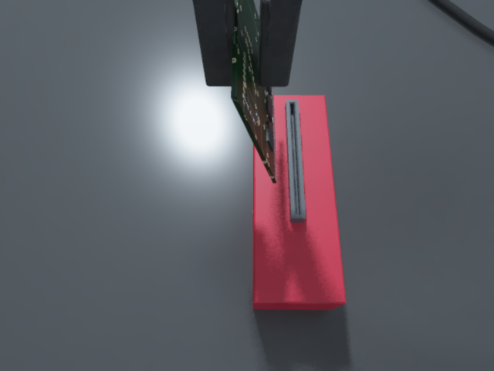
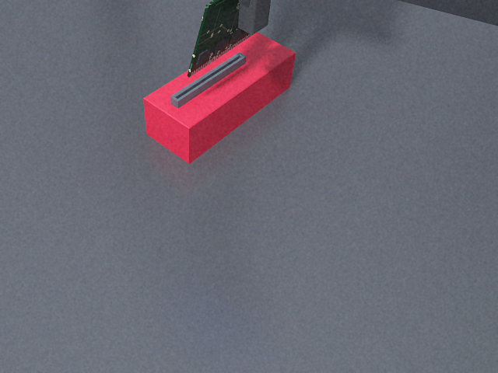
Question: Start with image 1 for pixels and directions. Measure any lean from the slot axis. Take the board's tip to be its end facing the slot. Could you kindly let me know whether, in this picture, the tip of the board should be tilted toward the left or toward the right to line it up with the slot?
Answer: The tip should be tilted toward the left.
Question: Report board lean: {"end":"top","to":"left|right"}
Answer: {"end":"top","to":"left"}
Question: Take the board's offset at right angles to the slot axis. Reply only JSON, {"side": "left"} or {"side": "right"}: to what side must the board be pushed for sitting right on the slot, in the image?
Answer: {"side": "right"}
